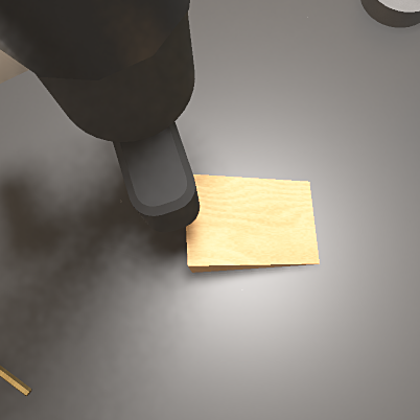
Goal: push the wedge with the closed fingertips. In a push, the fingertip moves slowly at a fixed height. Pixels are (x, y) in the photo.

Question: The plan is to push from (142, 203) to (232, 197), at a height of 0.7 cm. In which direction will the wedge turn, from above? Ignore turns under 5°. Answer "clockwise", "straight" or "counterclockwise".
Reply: clockwise
